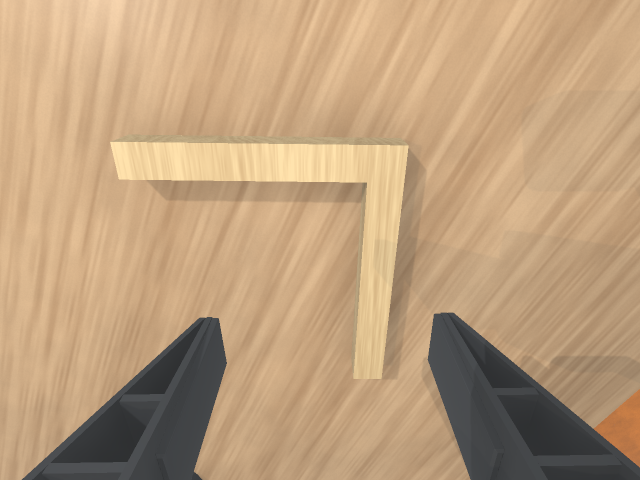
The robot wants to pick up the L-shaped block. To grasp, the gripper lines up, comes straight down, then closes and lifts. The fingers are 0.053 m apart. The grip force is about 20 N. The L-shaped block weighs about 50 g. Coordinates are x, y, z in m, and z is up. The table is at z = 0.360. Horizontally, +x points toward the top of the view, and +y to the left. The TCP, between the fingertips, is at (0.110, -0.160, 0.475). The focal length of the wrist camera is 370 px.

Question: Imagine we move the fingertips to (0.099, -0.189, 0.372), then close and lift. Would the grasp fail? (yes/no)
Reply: no
